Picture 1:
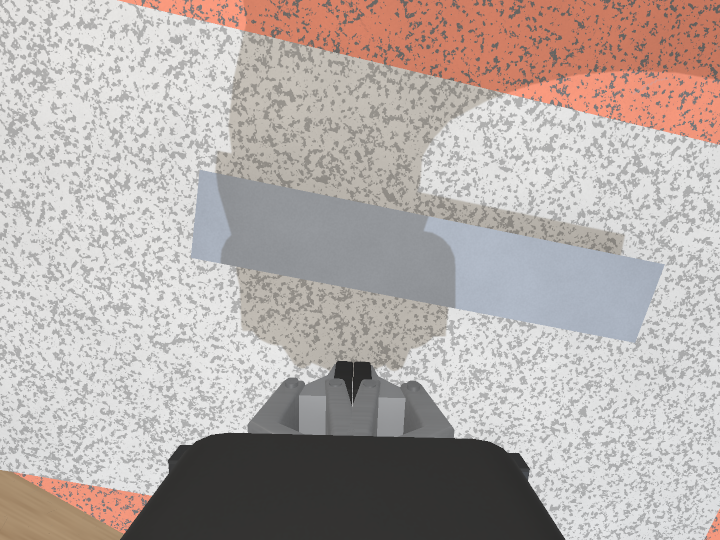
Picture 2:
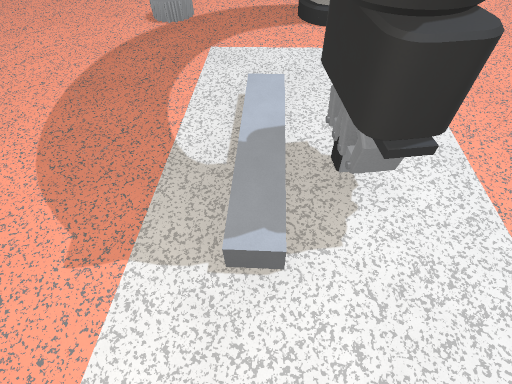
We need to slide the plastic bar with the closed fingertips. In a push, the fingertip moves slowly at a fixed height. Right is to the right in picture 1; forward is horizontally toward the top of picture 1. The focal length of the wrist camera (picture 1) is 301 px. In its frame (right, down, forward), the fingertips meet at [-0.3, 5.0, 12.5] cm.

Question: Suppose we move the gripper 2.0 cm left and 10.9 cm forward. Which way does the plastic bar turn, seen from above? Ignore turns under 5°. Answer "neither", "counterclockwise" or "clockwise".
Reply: clockwise

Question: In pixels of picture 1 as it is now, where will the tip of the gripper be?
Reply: [294, 105]

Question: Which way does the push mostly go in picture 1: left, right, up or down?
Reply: up

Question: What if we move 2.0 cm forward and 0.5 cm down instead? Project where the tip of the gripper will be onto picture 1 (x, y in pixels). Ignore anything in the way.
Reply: [352, 338]
